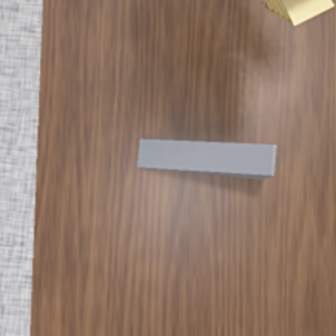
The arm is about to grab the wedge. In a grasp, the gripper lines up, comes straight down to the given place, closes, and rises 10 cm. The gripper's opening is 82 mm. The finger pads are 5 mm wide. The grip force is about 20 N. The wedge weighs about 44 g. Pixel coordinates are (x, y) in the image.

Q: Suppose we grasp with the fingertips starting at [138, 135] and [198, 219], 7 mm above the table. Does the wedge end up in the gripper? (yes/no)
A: no
